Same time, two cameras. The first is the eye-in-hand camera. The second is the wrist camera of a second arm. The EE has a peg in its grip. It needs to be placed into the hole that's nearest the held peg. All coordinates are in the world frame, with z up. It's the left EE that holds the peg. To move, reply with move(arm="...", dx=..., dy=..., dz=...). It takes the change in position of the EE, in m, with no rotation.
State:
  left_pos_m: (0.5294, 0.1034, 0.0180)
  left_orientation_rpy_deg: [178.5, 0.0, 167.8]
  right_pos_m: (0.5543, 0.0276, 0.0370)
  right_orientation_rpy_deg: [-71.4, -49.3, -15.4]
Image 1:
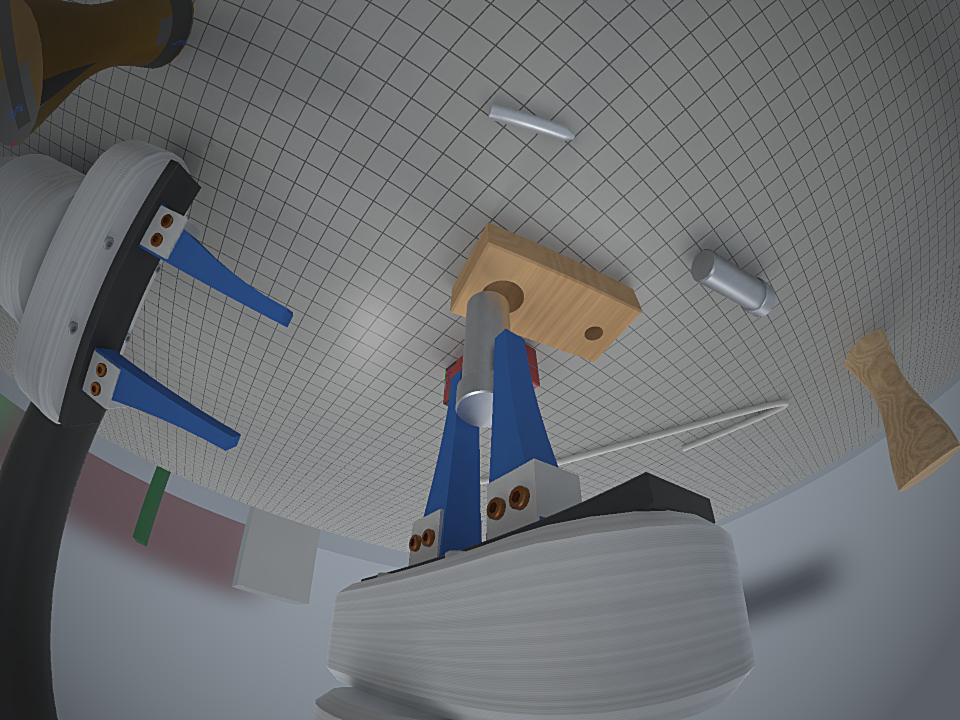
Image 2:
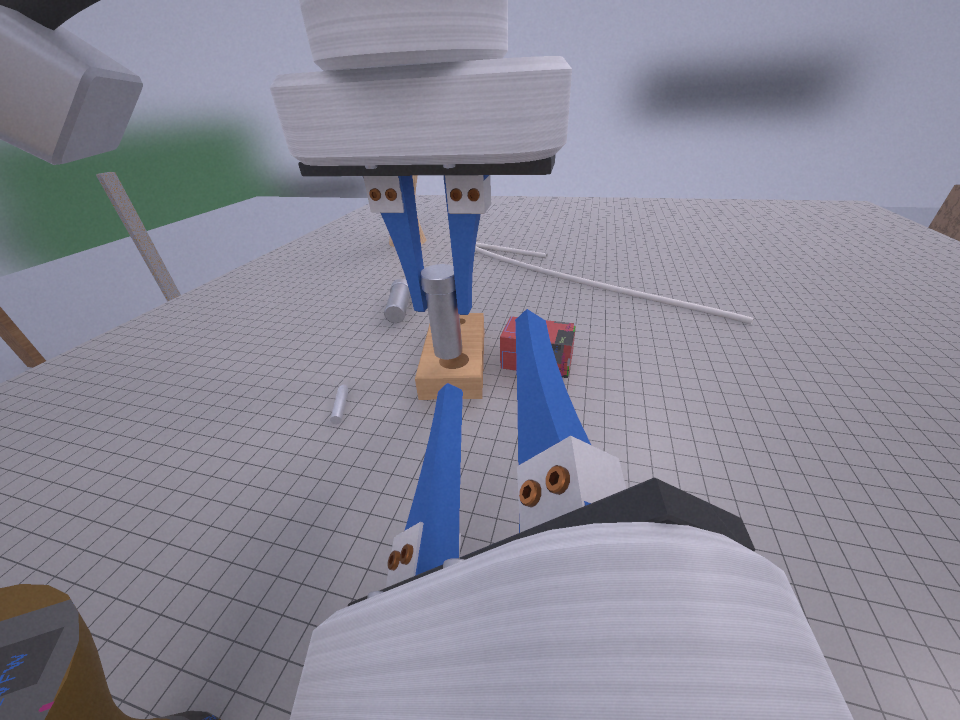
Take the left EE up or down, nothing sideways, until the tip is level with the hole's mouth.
move(arm="left", dx=0.0000, dy=0.0000, dz=-0.0117)
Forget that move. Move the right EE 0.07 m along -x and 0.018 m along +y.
move(arm="right", dx=-0.0700, dy=0.0180, dz=0.0000)
